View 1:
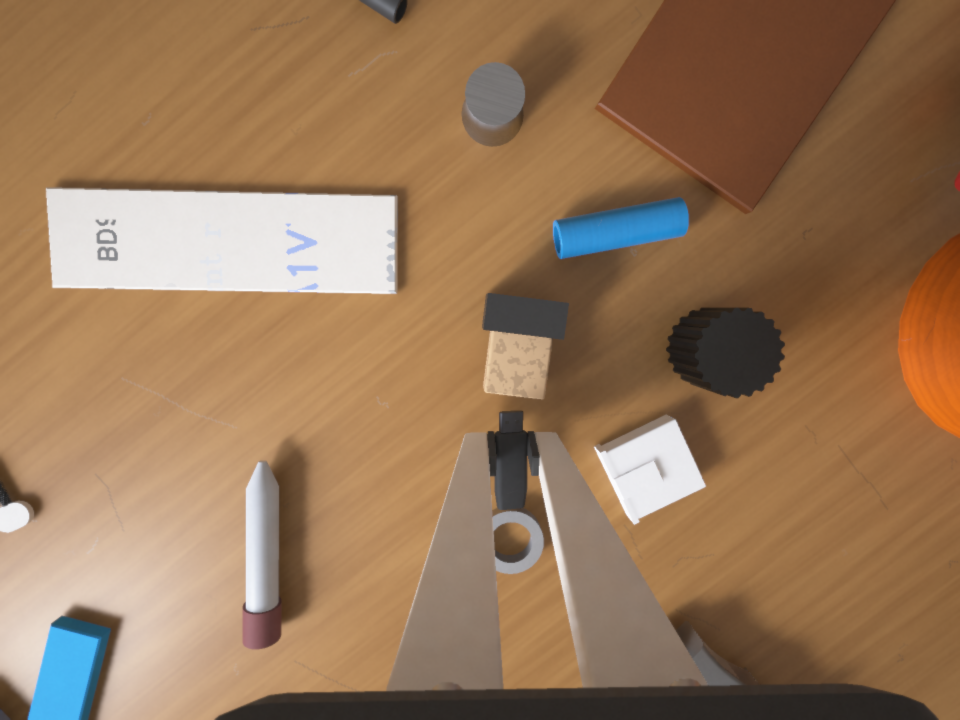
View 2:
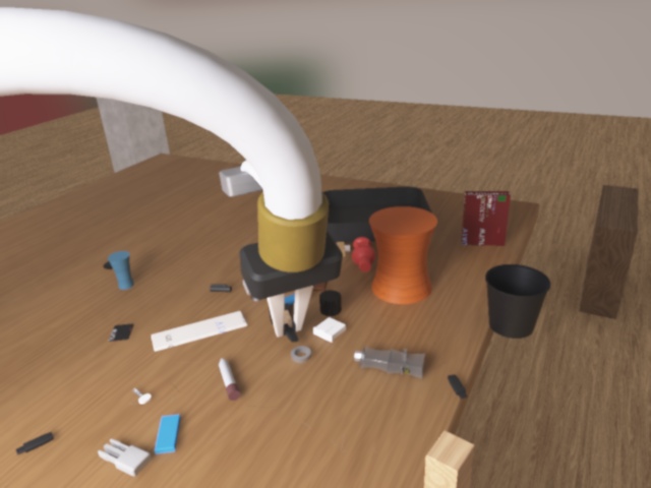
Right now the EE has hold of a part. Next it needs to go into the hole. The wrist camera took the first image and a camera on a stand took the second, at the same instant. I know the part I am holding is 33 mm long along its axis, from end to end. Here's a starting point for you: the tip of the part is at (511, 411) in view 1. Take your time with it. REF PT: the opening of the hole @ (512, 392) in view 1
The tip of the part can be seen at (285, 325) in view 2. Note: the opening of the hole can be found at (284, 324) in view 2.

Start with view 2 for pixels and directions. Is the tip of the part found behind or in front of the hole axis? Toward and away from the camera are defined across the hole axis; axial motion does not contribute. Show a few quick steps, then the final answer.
View 2: tip at (285, 325), hole at (284, 324)
View 1: tip at (511, 411), hole at (512, 392)
Let g be the gap along the axis, d the offset away from view 2's camera, and s the offset to the right in view 2
s ≈ 0.7 mm
In view 2 it looks 1.0 mm out along the axis: 0.6 g + 0.8 d = 1.0
In view 1 it looks 6.2 mm out along the axis: 0.99 g - 0.15 d + 0.02 s = 6.2
Solving: g = 5.8 mm, d = -3.1 mm
Final answer: In front
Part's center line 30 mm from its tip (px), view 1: (510, 498)
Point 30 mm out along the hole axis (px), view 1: (501, 478)
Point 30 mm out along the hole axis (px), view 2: (290, 339)
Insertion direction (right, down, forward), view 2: [-0.29, -0.43, 0.86]
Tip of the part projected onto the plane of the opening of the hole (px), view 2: (284, 322)
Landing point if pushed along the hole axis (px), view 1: (513, 394)
